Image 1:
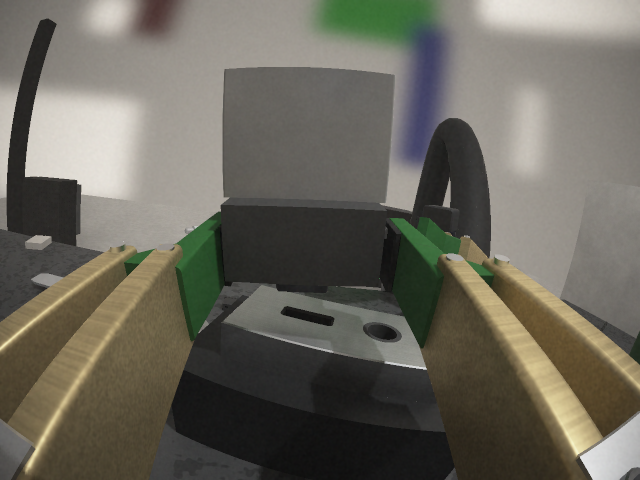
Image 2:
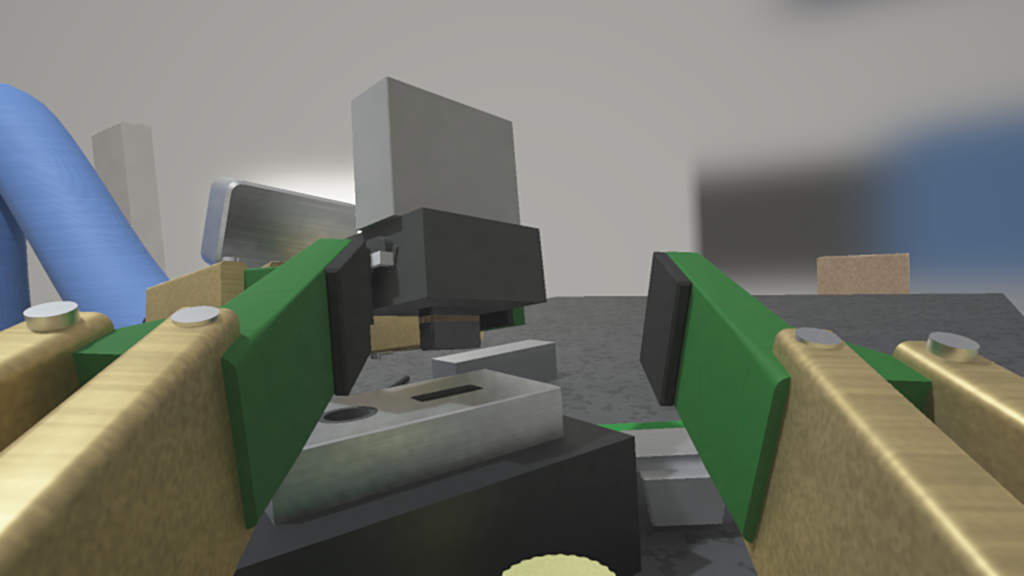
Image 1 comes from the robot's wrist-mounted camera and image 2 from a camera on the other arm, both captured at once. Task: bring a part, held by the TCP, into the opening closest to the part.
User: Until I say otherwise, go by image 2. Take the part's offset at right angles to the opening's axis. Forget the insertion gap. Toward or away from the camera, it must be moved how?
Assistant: Toward the camera

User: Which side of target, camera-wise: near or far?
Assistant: Far.

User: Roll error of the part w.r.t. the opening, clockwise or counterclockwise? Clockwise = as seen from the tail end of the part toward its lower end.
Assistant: Counterclockwise

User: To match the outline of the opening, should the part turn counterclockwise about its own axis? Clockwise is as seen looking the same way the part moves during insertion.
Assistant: No

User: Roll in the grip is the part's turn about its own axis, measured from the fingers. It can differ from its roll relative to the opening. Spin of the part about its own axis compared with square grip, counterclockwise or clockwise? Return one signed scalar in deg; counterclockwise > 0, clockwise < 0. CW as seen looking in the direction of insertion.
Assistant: 0

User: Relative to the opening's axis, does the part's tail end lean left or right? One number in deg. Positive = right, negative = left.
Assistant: 0

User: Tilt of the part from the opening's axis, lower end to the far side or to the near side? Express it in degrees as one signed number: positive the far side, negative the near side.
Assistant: -11

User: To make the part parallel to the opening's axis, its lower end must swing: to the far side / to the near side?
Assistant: Far side

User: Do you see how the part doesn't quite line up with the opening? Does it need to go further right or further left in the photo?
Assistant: It needs to go further left.

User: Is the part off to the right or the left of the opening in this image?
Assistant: The right
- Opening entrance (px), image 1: [307, 315]
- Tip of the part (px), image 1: [302, 287]
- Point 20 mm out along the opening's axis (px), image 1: [316, 271]
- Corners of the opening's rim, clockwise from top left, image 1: [286, 306], [332, 317], [330, 325], [282, 313]
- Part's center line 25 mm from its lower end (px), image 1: [303, 228]
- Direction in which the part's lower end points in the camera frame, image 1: [-0.04, 0.94, 0.35]
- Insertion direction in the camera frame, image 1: [-0.17, 0.97, 0.20]
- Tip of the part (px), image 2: [451, 349]
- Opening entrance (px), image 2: [447, 392]
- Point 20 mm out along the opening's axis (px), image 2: [443, 329]
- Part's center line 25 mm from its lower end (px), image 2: [446, 272]
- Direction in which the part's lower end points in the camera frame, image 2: [0.08, 0.99, -0.13]
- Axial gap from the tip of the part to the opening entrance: 13 mm
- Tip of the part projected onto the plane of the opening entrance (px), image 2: [454, 389]
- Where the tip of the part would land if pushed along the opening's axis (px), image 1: [297, 316]

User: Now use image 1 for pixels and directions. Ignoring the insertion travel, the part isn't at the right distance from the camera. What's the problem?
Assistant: It's too close to the camera.
